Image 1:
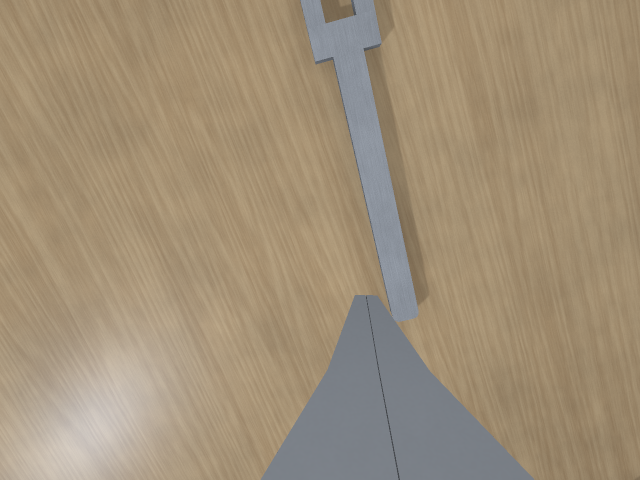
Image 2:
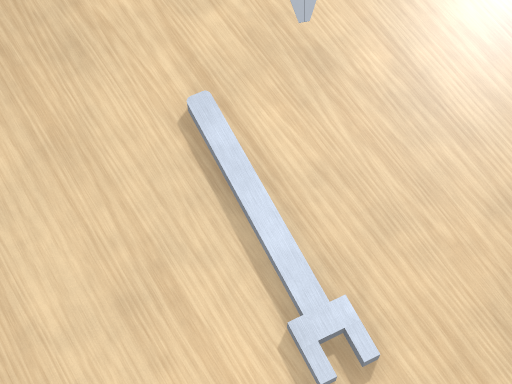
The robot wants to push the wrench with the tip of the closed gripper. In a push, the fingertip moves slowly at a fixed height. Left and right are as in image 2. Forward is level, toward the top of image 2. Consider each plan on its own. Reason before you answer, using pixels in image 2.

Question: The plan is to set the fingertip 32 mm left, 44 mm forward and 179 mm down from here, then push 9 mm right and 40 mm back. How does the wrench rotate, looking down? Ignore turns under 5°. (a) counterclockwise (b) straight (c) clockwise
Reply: Center of mass: (273, 235)
Path: (245, 134) to (258, 182)
Looking along the push, its line passes 1 mm right of the center of mass.
That leaves almost no lever to turn it.
Answer: b

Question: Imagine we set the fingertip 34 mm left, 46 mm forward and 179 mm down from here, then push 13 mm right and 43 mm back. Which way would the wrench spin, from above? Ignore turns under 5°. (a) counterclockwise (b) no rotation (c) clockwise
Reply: Center of mass: (273, 235)
Path: (243, 132) to (261, 184)
Looking along the push, its line passes 3 mm left of the center of mass.
That leaves almost no lever to turn it.
Answer: b
